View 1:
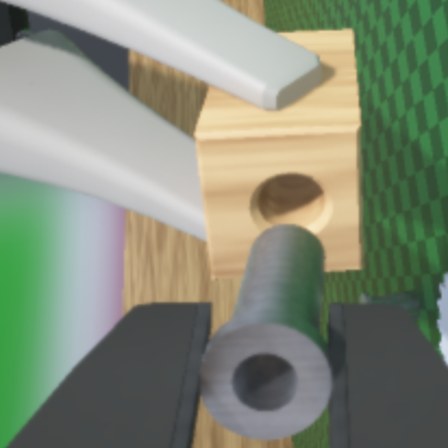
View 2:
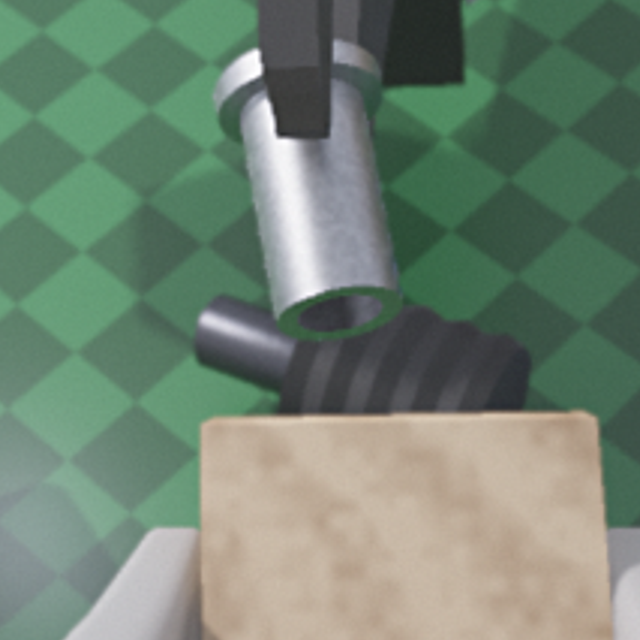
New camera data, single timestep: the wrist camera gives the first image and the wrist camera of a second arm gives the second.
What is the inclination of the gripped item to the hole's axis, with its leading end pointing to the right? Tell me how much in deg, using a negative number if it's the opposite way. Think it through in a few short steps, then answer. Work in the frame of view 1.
Leading end at (287, 258)
20 mm back along its center line: (265, 379)
If it were straight, that would be at (277, 401)
The difference has a component of 12.8 px to the left
At about 9.55 px/mm, that's 12.8 / 9.55 = 1.3 mm
Its rear end leans asin(1.3 / 20) = 4° that way, so its leading end points to the right
Answer: 4
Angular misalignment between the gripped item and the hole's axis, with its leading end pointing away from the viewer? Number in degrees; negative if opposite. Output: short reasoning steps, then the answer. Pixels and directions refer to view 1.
Leading end at (287, 258)
20 mm back along its center line: (265, 379)
If it were straight, that would be at (277, 401)
The difference has a component of 20.1 px toward the viewer
At about 7.1 px/mm, that's 20.1 / 7.1 = 2.8 mm
Its rear end leans asin(2.8 / 20) = 8° that way, so its leading end points away from the viewer
Answer: 8
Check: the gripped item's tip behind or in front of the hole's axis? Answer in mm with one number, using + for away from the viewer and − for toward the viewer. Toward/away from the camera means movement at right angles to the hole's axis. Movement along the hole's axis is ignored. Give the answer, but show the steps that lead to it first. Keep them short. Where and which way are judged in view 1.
View 1: leading end at (287, 258), hole at (291, 207)
View 2: leading end at (340, 313), hole at (391, 481)
Let g be the gap along the axis, d the offset away from view 1's camera, and s the offset to the right in view 1
s ≈ 0.0 mm
In view 1 it looks 6.5 mm out along the axis: 0.64 g + 0.77 d = 6.5
In view 2 it looks 13.5 mm out along the axis: 0.94 g + 0.02 d - 0.35 s = 13.5
Solving: g = 14.4 mm, d = -3.6 mm
Answer: -3.6
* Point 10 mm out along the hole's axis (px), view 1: (287, 255)
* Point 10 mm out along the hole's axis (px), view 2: (386, 362)
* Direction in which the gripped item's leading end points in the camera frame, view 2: [0.18, 0.95, -0.24]
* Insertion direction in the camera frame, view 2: [0.04, 0.95, -0.30]
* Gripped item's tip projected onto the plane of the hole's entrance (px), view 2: (345, 484)
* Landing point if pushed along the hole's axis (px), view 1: (292, 187)
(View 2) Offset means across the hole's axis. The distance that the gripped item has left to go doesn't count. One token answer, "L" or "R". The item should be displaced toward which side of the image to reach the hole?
R
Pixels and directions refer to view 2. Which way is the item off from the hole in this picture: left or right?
left
